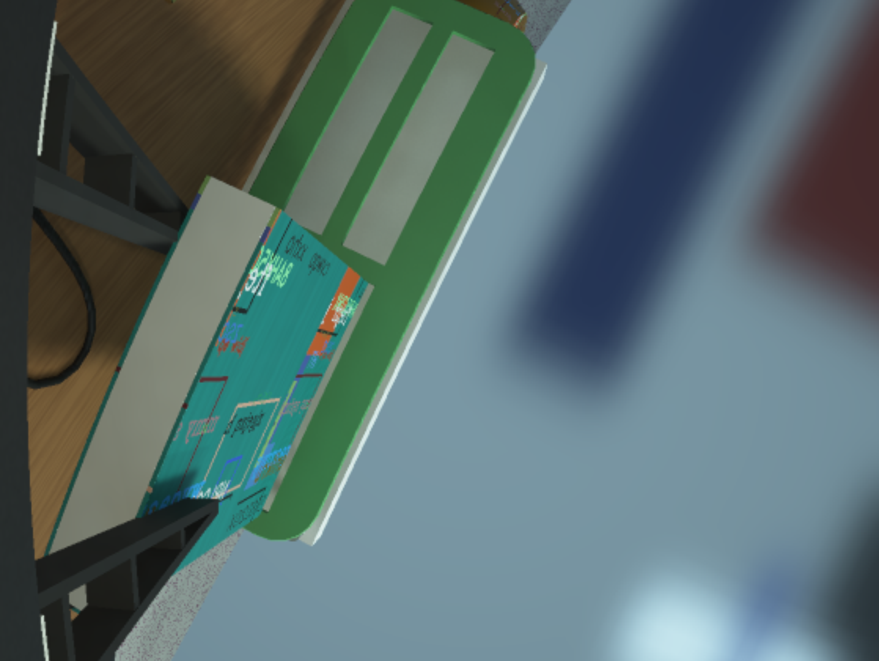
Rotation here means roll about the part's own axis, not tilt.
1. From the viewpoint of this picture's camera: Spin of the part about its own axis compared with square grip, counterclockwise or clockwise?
Clockwise
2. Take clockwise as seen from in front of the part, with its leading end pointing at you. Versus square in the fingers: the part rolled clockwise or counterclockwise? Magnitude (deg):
Counterclockwise, 26°
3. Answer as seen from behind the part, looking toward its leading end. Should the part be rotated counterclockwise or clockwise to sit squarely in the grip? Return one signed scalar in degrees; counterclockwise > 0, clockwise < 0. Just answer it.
26
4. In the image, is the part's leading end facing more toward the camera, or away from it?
Away
